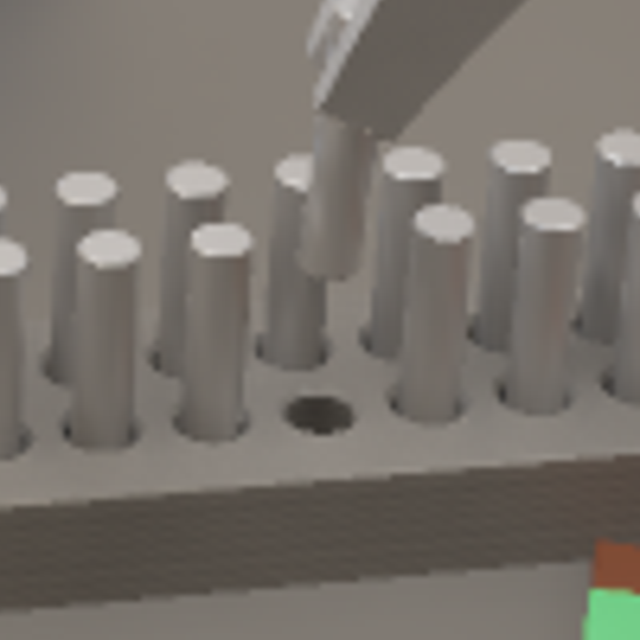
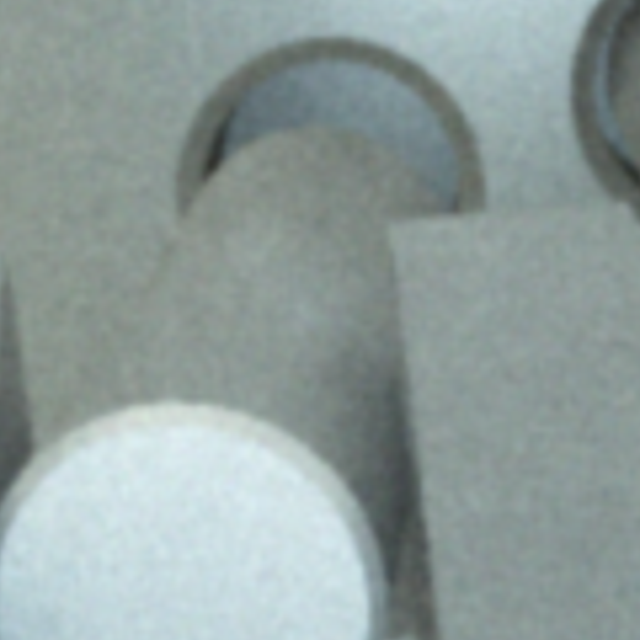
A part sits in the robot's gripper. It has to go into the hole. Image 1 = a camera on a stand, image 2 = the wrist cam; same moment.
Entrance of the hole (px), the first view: (319, 409)
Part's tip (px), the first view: (328, 265)
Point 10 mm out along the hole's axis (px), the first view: (324, 354)
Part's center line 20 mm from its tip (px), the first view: (345, 151)
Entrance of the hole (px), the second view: (329, 193)
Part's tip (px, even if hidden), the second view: (316, 258)
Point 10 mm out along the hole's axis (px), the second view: (318, 219)
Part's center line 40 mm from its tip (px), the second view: (200, 556)
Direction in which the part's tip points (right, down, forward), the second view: [0.11, -0.27, 0.96]
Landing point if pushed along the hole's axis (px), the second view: (344, 186)
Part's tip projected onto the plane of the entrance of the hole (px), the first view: (317, 407)
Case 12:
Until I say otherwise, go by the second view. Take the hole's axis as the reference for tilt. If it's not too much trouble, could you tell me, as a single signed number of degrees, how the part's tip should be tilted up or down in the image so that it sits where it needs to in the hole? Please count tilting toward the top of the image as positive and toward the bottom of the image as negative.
-3°
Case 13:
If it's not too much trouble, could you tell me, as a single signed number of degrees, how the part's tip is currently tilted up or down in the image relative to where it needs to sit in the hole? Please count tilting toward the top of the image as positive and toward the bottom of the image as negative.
+3°
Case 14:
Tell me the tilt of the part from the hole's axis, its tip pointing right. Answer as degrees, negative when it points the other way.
1
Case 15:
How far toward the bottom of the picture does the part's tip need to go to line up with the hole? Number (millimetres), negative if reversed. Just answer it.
0
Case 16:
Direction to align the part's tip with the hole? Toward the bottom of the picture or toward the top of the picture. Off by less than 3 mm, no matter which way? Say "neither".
neither
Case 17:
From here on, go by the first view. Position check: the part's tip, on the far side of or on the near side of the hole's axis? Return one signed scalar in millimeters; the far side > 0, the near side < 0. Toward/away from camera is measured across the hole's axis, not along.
1
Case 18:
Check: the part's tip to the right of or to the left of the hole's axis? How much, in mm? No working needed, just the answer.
0 mm
